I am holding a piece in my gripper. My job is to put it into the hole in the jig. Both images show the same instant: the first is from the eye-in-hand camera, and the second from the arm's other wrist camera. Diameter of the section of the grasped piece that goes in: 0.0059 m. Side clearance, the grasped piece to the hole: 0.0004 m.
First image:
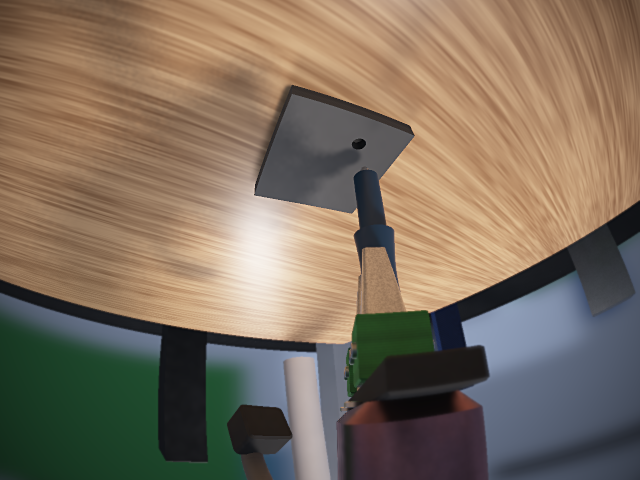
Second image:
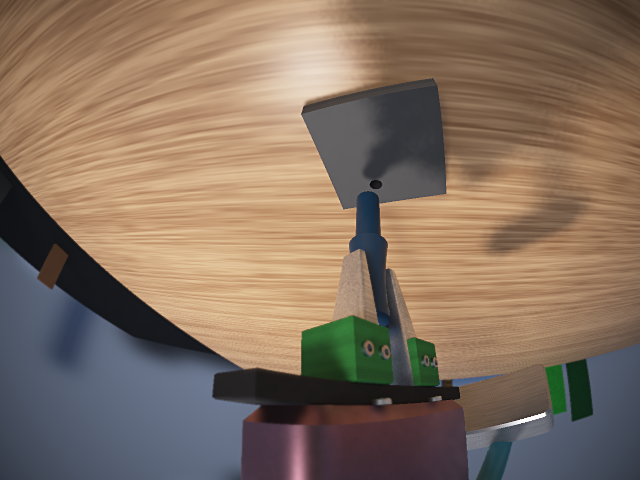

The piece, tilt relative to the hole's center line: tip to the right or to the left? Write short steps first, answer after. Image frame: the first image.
Tip at [364, 168]
30 mm back along its center line: [372, 225]
If it were straight, that would be at [377, 222]
The difference has a component of 4.7 px to the left
At about 2.52 px/mm, that's 4.7 / 2.52 = 1.9 mm
Its back end leans asin(1.9 / 30) = 4° that way, so its tip points to the right
Answer: Right
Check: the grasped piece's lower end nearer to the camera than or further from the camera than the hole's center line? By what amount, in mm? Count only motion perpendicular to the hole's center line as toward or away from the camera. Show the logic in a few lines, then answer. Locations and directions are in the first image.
The first image: tip at [364, 168], hole at [358, 144]
The second image: tip at [367, 192], hole at [376, 184]
Let g be the gap along the axis, d the offset away from the first image's camera, and s the offset to the right in the first image
s ≈ -0.4 mm
In the first image it looks 11.4 mm out along the axis: 0.66 g + 0.75 d = 11.4
In the second image it looks 3.8 mm out along the axis: 0.68 g - 0.49 d + 0.55 s = 3.8
Solving: g = 10.3 mm, d = 6.1 mm
Answer: Further, 6.1 mm
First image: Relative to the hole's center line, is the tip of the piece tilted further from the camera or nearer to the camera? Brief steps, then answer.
Tip at [364, 168]
30 mm back along its center line: [372, 225]
If it were straight, that would be at [377, 222]
The difference has a component of 2.2 px further from the camera
At about 1.36 px/mm, that's 2.2 / 1.36 = 1.6 mm
Its back end leans asin(1.6 / 30) = 3° that way, so its tip points nearer to the camera
Answer: Nearer
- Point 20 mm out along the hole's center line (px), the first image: [366, 174]
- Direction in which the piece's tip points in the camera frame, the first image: [-0.03, -0.89, 0.46]
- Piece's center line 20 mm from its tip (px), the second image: [368, 221]
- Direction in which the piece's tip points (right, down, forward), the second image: [0.11, -0.76, 0.65]
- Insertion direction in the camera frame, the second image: [0.09, -0.81, 0.58]
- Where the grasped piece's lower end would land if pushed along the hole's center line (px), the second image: [367, 178]
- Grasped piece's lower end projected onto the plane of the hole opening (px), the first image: [360, 153]
